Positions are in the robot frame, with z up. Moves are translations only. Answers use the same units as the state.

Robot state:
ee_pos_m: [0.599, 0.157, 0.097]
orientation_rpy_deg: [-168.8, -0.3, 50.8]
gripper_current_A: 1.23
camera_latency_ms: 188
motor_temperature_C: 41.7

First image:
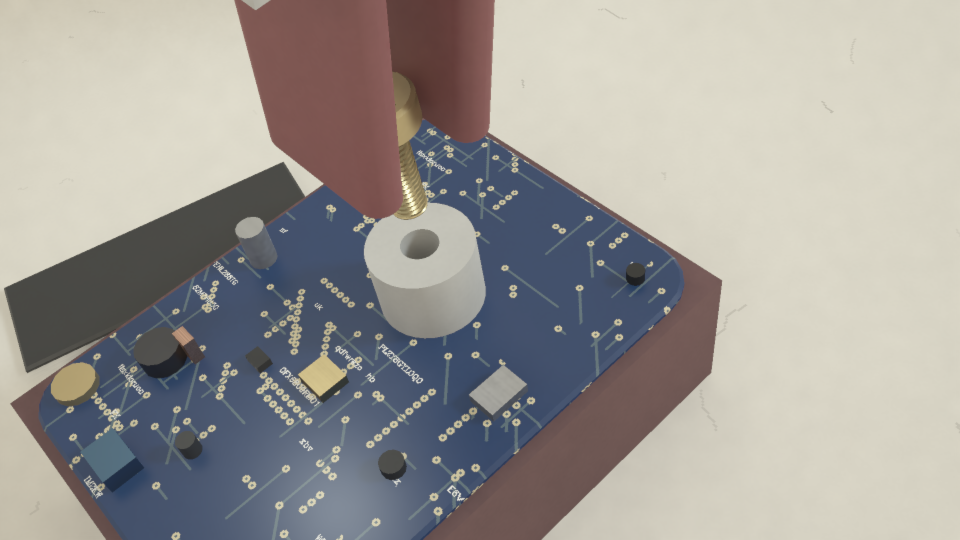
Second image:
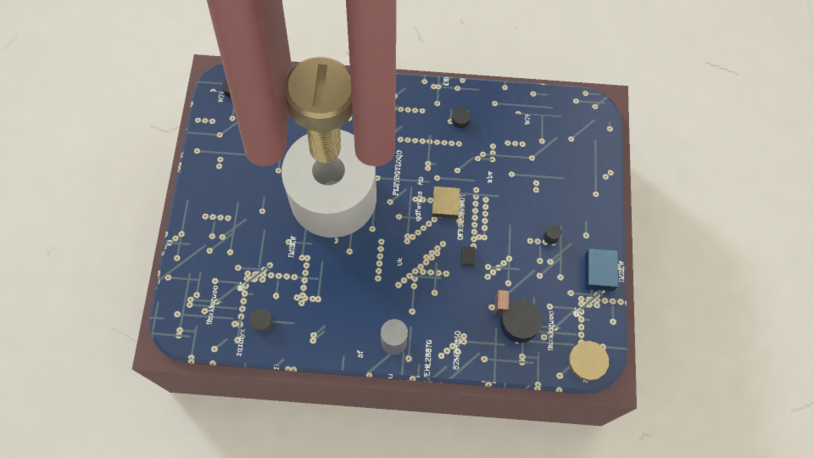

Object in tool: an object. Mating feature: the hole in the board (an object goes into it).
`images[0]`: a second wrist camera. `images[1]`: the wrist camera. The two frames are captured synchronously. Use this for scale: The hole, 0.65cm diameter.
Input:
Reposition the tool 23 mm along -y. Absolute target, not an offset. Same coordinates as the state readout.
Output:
[0.599, 0.134, 0.097]
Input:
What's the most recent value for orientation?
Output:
[-168.8, -0.3, 50.8]
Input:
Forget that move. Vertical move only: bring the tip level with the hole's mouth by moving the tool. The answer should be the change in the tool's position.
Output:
[0.000, 0.000, -0.009]
